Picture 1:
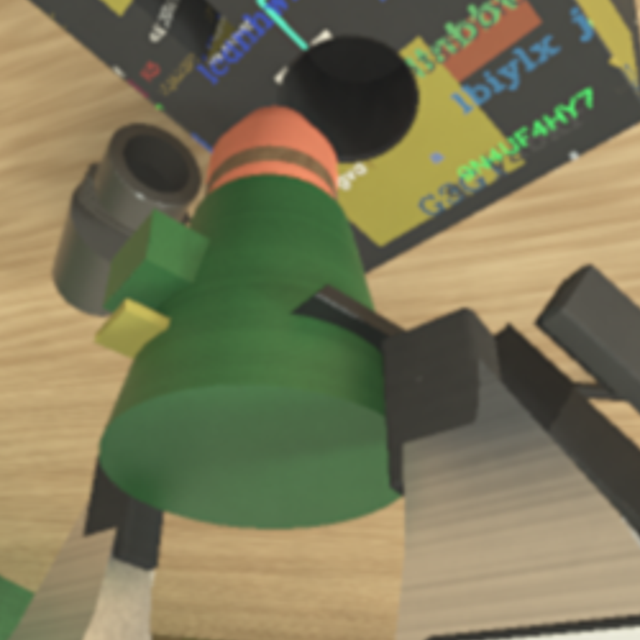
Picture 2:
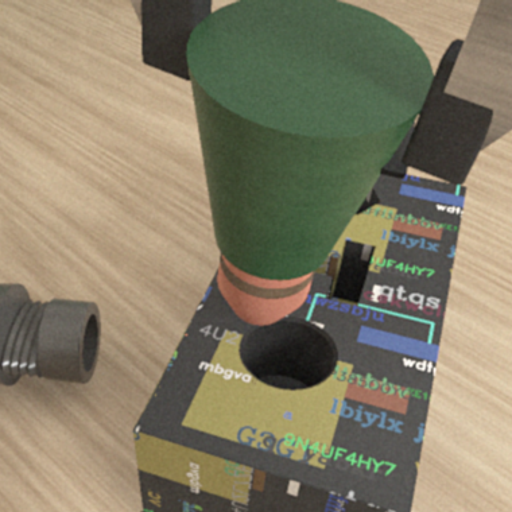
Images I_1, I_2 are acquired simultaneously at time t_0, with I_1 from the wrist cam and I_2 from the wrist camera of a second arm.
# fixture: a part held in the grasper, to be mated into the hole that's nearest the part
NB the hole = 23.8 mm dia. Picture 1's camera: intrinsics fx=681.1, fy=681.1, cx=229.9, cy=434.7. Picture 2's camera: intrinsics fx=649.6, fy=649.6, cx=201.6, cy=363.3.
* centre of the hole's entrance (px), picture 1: (346, 104)
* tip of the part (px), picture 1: (274, 140)
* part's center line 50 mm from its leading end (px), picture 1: (262, 365)
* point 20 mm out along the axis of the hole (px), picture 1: (334, 180)
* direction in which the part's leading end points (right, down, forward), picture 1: [0.06, -0.87, 0.48]
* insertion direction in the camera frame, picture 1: [0.19, -0.86, 0.47]
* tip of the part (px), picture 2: (258, 304)
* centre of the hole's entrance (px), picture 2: (288, 351)
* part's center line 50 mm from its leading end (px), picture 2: (292, 142)
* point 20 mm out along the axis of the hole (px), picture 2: (297, 295)
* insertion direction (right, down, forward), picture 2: [-0.01, 0.65, 0.76]
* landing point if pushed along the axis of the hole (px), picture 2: (256, 323)
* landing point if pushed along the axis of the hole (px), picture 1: (280, 115)

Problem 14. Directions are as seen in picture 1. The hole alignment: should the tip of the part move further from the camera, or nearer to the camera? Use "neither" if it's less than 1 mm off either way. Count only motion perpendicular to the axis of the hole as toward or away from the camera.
nearer

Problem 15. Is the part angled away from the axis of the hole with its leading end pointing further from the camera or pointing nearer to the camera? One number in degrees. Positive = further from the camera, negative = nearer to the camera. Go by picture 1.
+1

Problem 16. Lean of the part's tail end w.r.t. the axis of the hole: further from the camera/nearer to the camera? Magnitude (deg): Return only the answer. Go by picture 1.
nearer, 1 deg

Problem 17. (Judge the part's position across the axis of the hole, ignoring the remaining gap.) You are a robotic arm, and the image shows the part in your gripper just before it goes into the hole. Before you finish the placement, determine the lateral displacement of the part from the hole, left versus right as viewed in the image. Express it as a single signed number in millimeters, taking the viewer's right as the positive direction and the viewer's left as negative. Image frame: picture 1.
-12 mm

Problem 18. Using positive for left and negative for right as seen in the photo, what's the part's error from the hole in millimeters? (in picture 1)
+12 mm

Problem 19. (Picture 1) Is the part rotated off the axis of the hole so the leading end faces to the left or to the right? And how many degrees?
left, 7 deg

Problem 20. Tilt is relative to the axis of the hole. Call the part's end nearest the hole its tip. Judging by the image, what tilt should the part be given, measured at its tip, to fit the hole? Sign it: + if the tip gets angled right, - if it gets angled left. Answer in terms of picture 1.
7°

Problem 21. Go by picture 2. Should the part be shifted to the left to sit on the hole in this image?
No

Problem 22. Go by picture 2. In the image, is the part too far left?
Yes

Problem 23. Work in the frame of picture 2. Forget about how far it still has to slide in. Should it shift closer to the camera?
Yes

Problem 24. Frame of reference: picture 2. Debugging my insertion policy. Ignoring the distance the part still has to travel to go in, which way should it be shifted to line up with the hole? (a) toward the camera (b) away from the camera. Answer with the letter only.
a
